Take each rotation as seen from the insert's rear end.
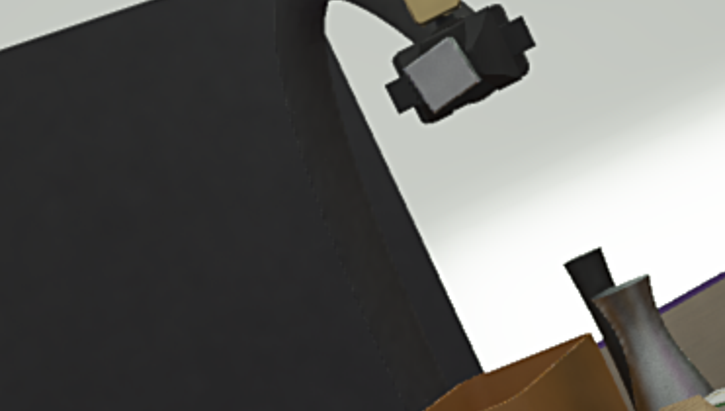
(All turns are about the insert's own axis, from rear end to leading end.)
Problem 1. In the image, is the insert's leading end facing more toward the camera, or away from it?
Toward
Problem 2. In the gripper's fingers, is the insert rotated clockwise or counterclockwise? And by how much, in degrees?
Clockwise, 9°
